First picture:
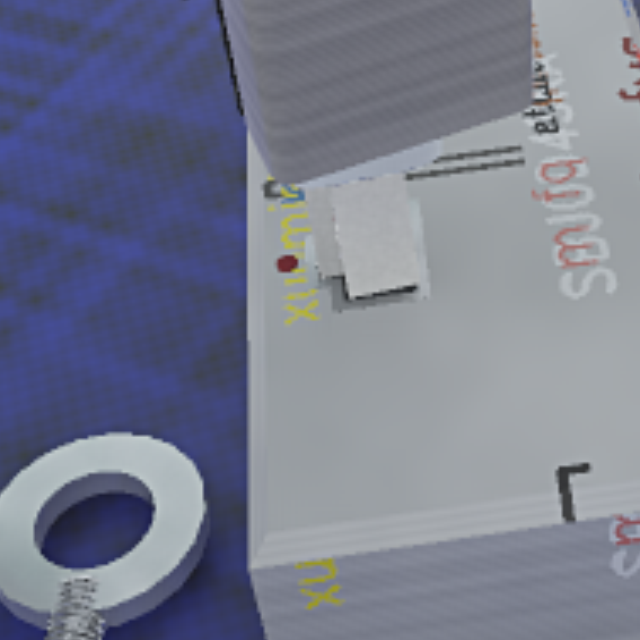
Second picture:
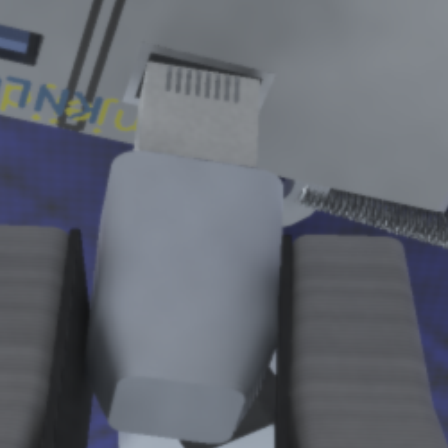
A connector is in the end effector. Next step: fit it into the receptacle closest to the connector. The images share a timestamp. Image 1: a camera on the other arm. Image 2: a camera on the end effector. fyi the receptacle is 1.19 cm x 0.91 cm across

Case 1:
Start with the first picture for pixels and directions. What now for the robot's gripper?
Roll the connector 5° clockwise, as seen from its tail end. Then slide it straight in.
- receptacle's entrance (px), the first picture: [376, 253]
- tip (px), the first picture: [375, 251]
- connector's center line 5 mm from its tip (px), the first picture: [368, 210]
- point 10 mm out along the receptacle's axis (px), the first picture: [363, 171]
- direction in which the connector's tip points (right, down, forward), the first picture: [0.08, 0.80, 0.60]
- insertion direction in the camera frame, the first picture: [0.08, 0.80, 0.60]
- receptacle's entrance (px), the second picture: [198, 87]
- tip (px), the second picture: [198, 90]
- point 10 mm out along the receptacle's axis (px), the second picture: [193, 159]
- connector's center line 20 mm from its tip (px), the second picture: [187, 241]
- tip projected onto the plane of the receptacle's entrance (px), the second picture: [198, 88]
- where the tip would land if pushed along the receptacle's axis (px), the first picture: [375, 253]
